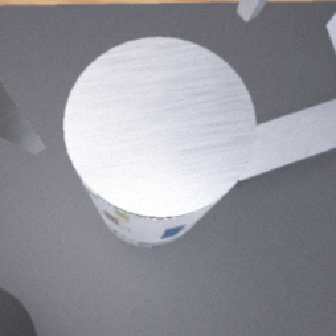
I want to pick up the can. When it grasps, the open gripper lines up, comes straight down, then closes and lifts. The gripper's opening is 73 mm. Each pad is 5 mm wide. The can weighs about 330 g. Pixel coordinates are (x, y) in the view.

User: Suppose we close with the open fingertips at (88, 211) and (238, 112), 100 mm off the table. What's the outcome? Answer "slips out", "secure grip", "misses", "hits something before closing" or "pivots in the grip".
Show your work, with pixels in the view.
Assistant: Way in: clear.
The fingers overlap it by 22 mm from their tips.
Width at the pads: 65 mm
Once gripped, the pads press on it about 10° from head-on.
Weight: about 330 g
Center of mass: (152, 172), 7 mm horizontally from the middle of where it's gripped
The pads can hold that.
Answer: secure grip
